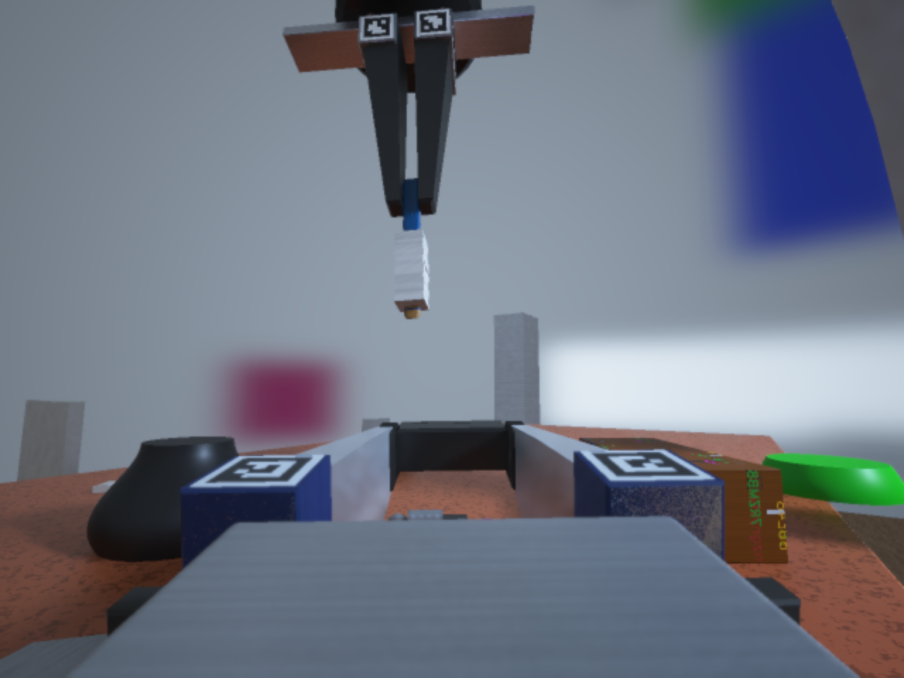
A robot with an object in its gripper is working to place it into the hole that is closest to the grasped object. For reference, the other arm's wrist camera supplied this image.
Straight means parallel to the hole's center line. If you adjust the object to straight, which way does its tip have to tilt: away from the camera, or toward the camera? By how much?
Away from the camera, 20.9 degrees
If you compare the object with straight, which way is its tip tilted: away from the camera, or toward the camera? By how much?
Toward the camera, 20.9 degrees
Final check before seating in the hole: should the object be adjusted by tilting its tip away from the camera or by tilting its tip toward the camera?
It should be adjusted by tilting its tip 20.9° away from the camera.
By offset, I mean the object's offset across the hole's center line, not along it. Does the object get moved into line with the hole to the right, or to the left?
right
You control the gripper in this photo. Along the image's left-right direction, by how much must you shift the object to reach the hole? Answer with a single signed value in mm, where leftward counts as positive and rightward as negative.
-2.3 mm
